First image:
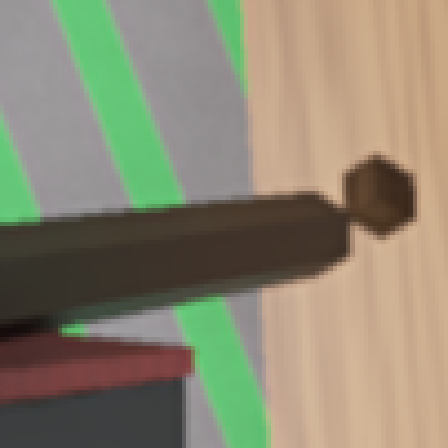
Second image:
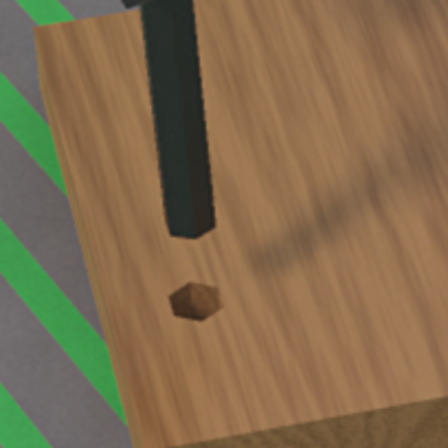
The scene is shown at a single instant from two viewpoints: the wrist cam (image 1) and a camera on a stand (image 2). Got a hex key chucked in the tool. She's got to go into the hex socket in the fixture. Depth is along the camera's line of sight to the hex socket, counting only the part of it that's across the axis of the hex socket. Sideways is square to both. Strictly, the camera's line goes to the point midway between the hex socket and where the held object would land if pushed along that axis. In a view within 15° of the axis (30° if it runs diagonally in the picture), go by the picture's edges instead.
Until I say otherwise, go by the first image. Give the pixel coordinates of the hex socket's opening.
[379, 196]
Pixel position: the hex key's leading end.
[317, 233]
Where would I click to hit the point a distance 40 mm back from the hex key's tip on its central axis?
[4, 281]
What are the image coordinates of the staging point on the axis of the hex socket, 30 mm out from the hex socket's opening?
[203, 295]
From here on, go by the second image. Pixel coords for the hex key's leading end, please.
[190, 226]
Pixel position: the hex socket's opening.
[195, 301]
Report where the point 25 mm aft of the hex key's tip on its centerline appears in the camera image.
[168, 25]
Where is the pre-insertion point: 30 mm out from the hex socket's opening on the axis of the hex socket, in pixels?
[183, 95]
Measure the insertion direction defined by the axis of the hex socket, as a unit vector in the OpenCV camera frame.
[0.03, 0.64, 0.77]
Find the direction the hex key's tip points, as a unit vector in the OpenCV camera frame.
[0.08, 0.74, 0.67]
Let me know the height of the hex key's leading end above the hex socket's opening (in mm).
12 mm
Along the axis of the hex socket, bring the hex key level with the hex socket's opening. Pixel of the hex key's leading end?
[195, 303]
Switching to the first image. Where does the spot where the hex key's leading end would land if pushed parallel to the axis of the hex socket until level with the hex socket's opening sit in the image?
[378, 199]
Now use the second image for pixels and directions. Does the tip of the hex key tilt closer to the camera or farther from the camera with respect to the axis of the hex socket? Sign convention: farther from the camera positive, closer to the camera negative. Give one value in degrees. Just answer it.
-8.6
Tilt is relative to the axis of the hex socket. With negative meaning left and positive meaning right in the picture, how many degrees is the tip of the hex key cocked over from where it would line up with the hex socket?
2.3°
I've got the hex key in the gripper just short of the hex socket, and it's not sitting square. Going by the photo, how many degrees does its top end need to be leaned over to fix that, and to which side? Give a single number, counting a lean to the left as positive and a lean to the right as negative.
-2.3°
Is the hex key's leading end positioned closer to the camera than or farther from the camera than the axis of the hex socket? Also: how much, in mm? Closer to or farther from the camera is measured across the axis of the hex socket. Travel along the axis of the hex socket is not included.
0 mm
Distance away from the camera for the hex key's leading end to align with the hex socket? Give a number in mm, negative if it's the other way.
0
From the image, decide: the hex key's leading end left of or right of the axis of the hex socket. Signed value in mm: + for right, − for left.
0
